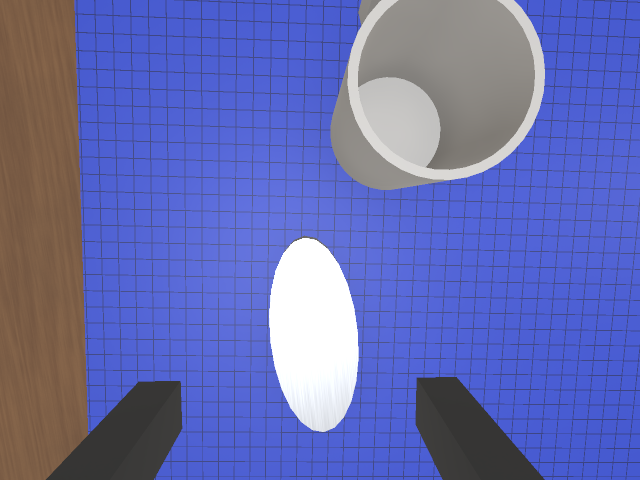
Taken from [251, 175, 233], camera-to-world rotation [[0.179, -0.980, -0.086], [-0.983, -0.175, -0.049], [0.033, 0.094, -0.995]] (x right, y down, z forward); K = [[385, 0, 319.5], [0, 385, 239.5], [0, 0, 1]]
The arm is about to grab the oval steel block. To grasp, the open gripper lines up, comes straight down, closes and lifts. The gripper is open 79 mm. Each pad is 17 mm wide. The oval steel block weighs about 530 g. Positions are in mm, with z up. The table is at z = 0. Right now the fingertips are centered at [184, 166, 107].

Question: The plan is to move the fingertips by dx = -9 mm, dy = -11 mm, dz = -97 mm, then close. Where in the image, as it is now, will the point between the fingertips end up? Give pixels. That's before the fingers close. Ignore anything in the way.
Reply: [319, 334]

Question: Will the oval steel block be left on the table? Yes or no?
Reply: No

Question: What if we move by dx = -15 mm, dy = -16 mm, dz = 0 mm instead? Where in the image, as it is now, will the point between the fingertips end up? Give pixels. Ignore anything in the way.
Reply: [338, 447]

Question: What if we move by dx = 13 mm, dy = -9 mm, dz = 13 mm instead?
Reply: [334, 387]

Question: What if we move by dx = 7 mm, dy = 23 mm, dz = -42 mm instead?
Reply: [254, 330]

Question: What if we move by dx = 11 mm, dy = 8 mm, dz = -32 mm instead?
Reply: [286, 333]
